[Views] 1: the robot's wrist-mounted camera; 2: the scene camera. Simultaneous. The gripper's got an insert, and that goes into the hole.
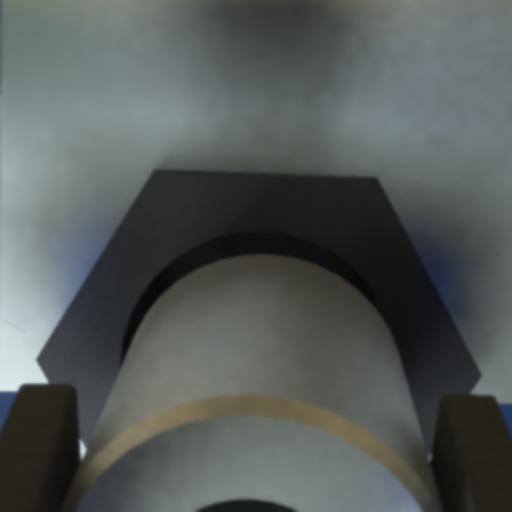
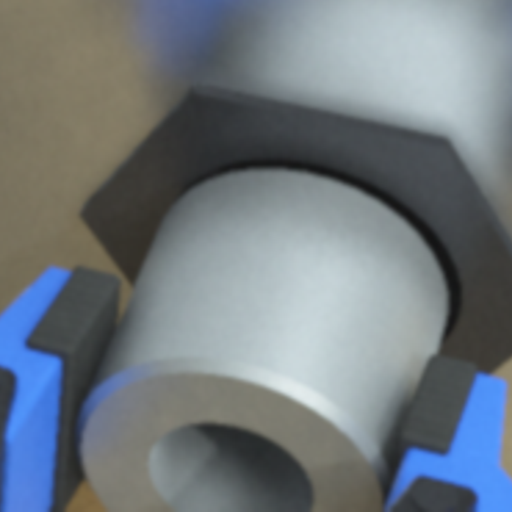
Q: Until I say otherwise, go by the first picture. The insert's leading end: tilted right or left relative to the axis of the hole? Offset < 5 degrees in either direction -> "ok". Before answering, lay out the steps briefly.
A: Leading end at (263, 387)
10 mm back along its center line: (260, 442)
If it were straight, that would be at (263, 437)
The difference has a component of 3.4 px left
At about 8.86 px/mm, that's 3.4 / 8.86 = 0.4 mm
Its rear end leans asin(0.4 / 10) = 2° that way, so its leading end points right
=> ok
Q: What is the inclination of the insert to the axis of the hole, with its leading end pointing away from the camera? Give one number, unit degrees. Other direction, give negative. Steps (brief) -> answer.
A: Leading end at (263, 387)
10 mm back along its center line: (260, 442)
If it were straight, that would be at (263, 437)
The difference has a component of 4.9 px farther from the camera
At about 8.55 px/mm, that's 4.9 / 8.55 = 0.6 mm
Its rear end leans asin(0.6 / 10) = 3° that way, so its leading end points closer to the camera
=> -3
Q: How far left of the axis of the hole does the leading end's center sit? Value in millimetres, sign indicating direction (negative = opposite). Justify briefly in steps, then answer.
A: Leading end at (263, 387), hole at (258, 367)
Gap along the axis ≈ 2.9 mm
Pushed straight in, it lands at (263, 374)
Its miss has a component of 5.1 px right
Scale that way ≈ 7.55 px/mm
Offset = 5.1 / 7.55 = 0.7 mm
=> -0.7
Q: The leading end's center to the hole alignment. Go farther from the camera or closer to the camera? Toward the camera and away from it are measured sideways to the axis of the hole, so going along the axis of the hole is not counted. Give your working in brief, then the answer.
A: The first picture: leading end at (263, 387), hole at (258, 367)
The second picture: leading end at (300, 281), hole at (313, 268)
Let g be the gap along the axis, d the offset away from the first picture's camera, and s the offset to the right in the first picture
s ≈ 0.7 mm
In the first picture it looks 2.2 mm out along the axis: 0.49 g + 0.87 d - 0.01 s = 2.2
In the second picture it looks 1.9 mm out along the axis: 0.79 g - 0.59 d + 0.14 s = 1.9
Solving: g = 2.9 mm, d = 0.9 mm
=> closer
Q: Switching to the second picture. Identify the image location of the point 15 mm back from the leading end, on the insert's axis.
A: (265, 381)
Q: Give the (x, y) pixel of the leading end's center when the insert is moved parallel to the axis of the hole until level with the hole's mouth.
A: (307, 262)
